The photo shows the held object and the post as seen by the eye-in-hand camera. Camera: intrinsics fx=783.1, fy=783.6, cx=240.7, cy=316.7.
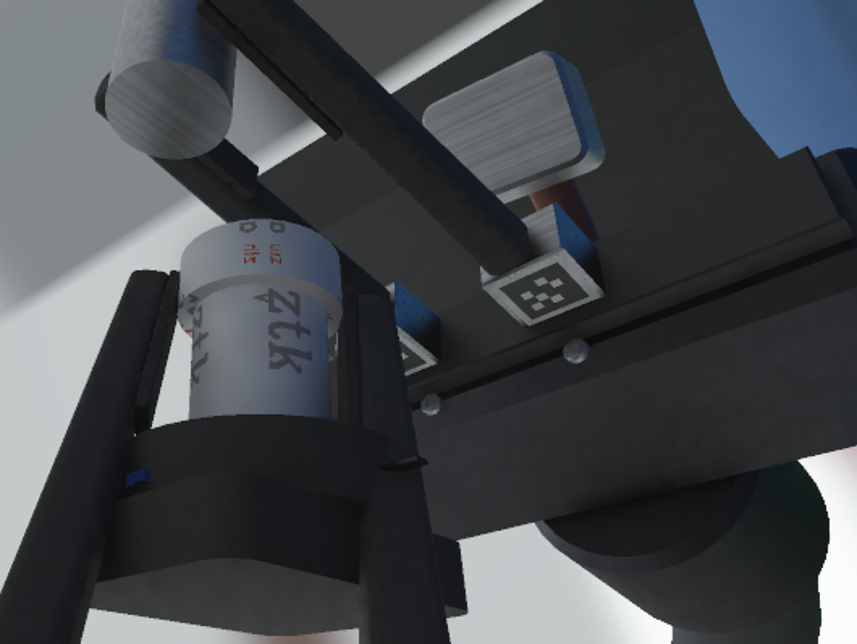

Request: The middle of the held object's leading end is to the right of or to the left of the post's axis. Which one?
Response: right
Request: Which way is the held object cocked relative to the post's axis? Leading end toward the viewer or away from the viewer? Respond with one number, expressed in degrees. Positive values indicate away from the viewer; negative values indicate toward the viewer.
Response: -5
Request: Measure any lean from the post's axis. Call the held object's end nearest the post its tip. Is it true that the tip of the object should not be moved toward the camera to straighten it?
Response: Yes
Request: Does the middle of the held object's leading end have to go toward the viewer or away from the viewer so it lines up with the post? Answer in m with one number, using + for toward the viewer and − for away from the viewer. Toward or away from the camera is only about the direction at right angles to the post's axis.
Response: 0.0264
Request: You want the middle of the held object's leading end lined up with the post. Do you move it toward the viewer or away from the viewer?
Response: toward
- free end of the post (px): (168, 112)
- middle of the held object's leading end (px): (260, 265)
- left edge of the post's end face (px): (105, 106)
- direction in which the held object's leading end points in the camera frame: [0.01, -0.87, 0.49]
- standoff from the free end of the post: 0.0068 m
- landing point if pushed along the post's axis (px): (261, 236)
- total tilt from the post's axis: 5°
